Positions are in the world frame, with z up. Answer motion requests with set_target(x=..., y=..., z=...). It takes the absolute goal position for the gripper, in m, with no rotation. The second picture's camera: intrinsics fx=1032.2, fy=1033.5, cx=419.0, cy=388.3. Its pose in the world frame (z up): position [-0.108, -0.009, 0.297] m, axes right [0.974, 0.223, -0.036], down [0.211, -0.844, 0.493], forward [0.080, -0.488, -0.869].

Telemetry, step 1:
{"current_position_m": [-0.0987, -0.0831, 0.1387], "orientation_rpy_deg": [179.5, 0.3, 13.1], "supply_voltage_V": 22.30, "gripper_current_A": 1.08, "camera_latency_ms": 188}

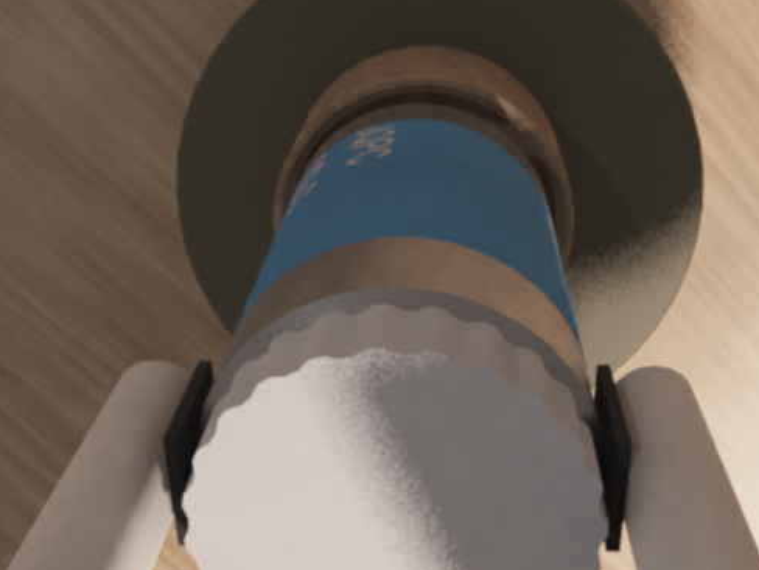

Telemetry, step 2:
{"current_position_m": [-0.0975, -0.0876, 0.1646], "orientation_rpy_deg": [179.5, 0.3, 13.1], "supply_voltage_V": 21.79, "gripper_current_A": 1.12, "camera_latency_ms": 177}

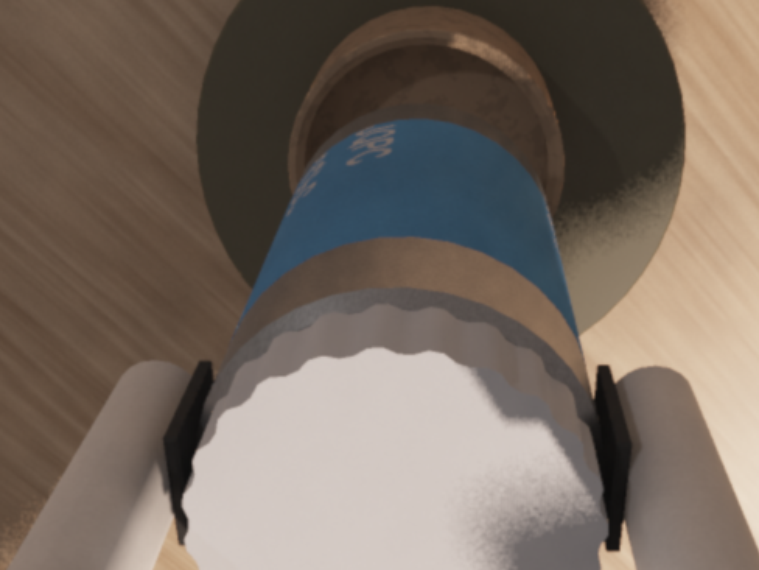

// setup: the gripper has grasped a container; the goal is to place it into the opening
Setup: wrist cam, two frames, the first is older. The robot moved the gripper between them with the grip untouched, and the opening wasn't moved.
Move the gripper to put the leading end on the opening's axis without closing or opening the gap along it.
set_target(x=-0.0978, y=-0.0855, z=0.1646)
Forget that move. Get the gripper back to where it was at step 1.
set_target(x=-0.0987, y=-0.0831, z=0.1387)
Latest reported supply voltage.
21.79 V
